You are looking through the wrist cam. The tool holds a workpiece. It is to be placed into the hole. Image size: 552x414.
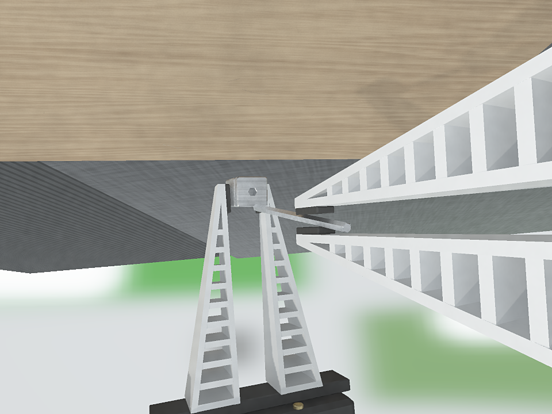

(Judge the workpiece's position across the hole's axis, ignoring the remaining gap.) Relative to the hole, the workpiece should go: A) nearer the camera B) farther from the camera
A
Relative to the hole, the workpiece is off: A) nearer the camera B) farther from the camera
B
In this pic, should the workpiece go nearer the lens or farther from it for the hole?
Nearer
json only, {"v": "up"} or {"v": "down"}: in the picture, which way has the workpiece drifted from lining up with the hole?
{"v": "down"}
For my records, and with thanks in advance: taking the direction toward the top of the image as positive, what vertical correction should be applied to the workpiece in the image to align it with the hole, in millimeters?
+7.6 mm
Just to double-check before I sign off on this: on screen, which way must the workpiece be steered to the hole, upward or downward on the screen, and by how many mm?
Upward, 7.6 mm
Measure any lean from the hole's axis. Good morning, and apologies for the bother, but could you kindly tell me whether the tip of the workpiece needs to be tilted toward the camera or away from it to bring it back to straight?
Away
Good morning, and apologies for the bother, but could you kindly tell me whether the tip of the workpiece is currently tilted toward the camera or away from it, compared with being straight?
Toward
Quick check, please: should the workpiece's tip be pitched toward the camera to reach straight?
No
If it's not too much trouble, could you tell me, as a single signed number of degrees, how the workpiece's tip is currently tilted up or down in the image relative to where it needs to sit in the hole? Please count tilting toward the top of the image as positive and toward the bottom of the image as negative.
+5.6°
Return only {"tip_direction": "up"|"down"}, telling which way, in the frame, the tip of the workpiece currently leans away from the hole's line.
{"tip_direction": "up"}
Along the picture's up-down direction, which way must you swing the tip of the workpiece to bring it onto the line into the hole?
Downward
